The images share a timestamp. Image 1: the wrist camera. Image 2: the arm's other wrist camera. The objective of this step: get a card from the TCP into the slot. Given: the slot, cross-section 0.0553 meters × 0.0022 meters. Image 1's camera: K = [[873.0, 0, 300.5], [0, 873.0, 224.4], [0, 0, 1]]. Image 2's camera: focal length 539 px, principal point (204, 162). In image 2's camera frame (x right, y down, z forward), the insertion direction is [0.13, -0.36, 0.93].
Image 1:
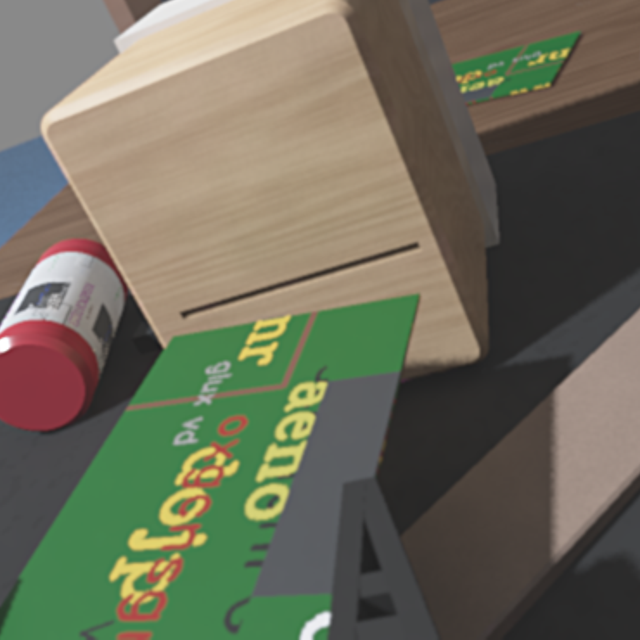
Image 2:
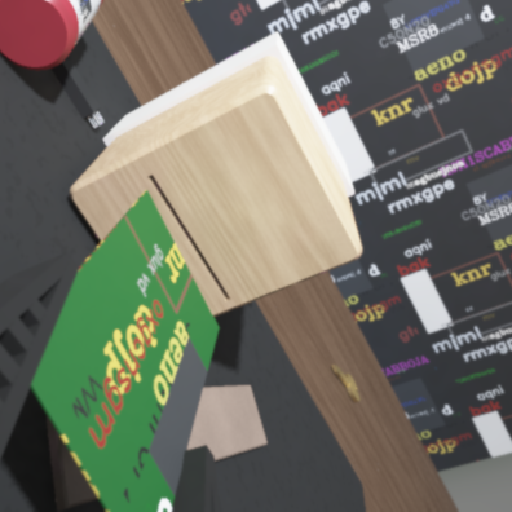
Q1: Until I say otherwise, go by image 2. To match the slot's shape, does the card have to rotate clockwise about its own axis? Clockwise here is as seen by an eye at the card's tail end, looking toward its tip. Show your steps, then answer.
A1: Across its tip, its midline runs from (148, 193) to (216, 324)
Matched to the slot, that would run from (144, 195) to (219, 322)
So it's rolled about 3° clockwise
So: no
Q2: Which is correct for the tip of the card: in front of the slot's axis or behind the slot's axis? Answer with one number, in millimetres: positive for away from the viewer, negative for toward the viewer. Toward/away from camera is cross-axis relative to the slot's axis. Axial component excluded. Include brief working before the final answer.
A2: Image 2: tip at (183, 260), slot at (190, 240)
Image 1: tip at (289, 317), slot at (294, 282)
Let g be the gap along the axis, d the offset away from image 2's camera, and s the offset to the right in image 2
s ≈ -0.3 mm
In image 2 it looks 7.1 mm out along the axis: 0.51 g + 0.86 d = 7.1
In image 1 it looks 1.3 mm across the axis (right is positive): 0.99 d + 0.11 s = 1.3
Solving: g = 11.7 mm, d = 1.3 mm
So: 1.3
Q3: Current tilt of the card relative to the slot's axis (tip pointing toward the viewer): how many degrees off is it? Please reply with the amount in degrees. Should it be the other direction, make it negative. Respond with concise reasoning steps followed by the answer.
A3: If it were straight, the card would be seen about 33° from end-on
It's seen about 29° from end-on
Its tail end leans 33 - 29 = 4° toward the viewer, so its tip points away from the viewer
So: -4
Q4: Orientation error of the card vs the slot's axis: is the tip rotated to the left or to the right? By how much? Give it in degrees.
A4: 4° right
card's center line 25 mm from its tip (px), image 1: (252, 398)
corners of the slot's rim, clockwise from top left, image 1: (180, 311), (416, 241), (420, 250), (184, 319)
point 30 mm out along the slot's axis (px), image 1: (265, 368)
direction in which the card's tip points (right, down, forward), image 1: [0.25, -0.48, 0.84]
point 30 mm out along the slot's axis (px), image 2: (175, 288)
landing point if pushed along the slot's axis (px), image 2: (188, 243)
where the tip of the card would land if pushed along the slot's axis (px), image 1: (299, 286)
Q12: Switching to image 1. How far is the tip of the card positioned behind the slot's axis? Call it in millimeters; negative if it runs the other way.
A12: 0.4
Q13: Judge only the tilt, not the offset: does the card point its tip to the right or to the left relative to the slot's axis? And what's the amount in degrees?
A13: 4° right
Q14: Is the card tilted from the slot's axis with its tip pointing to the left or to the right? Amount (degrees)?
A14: 4° right
